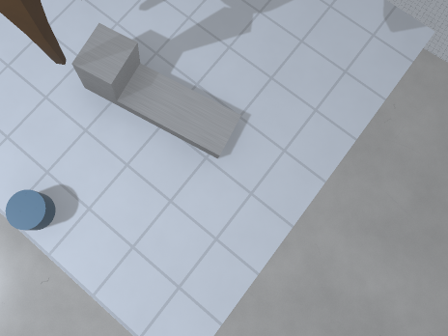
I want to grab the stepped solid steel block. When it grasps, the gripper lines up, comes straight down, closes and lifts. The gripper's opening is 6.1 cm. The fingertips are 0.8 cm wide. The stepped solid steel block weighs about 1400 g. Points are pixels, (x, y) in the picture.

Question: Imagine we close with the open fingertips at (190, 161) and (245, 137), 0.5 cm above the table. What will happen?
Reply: It slips out as the fingers close.
